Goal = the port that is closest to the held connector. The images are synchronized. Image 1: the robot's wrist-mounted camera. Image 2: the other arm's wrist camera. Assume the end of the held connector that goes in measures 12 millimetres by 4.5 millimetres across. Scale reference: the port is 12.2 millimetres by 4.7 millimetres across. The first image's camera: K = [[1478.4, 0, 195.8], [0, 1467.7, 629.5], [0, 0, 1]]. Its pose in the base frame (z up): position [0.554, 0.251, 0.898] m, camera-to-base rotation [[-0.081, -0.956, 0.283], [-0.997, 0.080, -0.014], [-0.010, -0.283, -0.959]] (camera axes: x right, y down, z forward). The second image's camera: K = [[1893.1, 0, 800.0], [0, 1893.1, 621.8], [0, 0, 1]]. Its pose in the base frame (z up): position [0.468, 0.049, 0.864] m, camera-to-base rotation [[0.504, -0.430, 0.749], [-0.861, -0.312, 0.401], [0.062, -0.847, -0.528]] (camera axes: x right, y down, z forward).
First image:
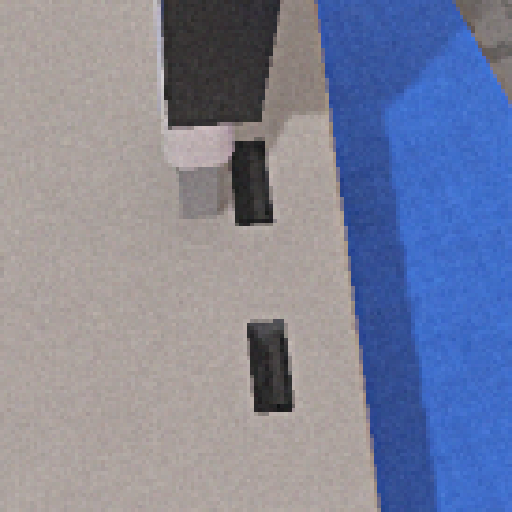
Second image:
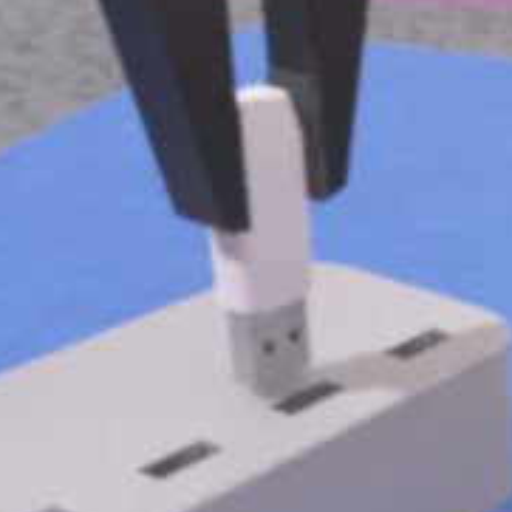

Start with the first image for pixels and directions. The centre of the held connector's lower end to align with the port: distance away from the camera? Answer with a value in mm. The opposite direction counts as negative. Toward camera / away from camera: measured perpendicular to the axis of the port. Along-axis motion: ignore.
0.6

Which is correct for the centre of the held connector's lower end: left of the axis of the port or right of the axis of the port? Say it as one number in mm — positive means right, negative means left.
-6.8

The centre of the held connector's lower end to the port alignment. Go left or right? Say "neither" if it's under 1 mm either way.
right
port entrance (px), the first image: (250, 182)
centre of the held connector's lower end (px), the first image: (196, 176)
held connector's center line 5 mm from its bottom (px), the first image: (195, 152)
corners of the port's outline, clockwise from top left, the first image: (227, 142), (264, 139), (274, 223), (236, 226)
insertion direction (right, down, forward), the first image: [0.01, 0.28, 0.96]
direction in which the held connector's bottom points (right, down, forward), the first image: [0.01, 0.28, 0.96]
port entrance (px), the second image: (308, 397)
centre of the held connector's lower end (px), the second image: (273, 372)
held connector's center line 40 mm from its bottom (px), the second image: (249, 110)
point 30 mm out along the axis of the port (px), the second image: (292, 205)
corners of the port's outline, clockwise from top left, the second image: (267, 407), (324, 379), (348, 388), (291, 416)
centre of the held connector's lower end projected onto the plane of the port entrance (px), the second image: (274, 385)
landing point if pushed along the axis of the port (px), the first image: (196, 186)
